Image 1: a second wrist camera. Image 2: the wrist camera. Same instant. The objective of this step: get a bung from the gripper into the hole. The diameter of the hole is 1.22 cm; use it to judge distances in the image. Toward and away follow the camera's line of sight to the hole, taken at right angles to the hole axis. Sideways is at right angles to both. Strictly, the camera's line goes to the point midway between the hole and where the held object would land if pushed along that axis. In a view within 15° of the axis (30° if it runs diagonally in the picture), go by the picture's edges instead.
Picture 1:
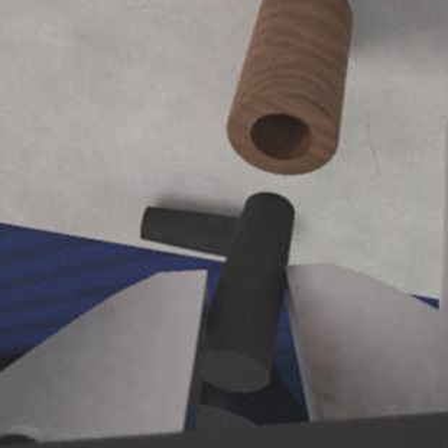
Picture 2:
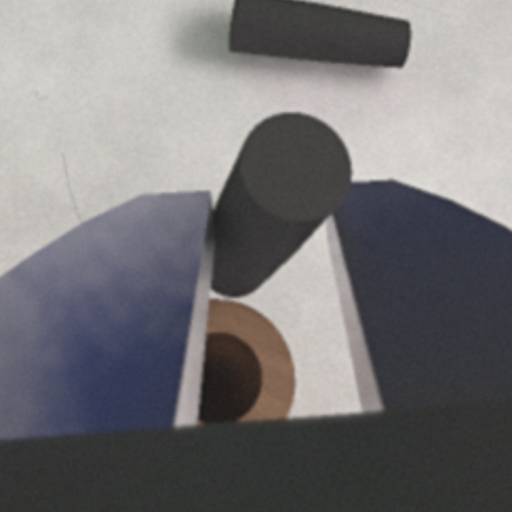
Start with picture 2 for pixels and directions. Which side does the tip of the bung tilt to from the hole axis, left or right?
left
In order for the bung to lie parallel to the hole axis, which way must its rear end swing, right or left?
left
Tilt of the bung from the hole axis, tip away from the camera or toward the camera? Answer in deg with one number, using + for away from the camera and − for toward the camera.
0
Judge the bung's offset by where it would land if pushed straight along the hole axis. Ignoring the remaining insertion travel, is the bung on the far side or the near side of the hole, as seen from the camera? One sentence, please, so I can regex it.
It is on the far side.
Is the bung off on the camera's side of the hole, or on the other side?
the other side
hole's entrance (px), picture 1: (281,137)
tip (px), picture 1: (269,209)
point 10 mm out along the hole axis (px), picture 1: (274,175)
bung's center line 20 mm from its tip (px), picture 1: (250,292)
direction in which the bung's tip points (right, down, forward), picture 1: [0.16, -0.68, 0.72]
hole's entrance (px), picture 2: (218,377)
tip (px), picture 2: (233,261)
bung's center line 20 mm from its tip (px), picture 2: (265,213)
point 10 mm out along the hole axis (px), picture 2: (230,360)
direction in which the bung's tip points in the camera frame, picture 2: [-0.27, 0.48, 0.83]
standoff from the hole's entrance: 6.1 mm
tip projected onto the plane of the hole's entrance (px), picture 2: (226,274)
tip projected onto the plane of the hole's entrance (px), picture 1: (274,187)
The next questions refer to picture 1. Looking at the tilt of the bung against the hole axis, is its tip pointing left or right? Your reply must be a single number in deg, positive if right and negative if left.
2
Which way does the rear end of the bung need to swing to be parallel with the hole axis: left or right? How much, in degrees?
2° right
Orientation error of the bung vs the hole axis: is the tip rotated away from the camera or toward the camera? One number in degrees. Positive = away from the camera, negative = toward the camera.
1
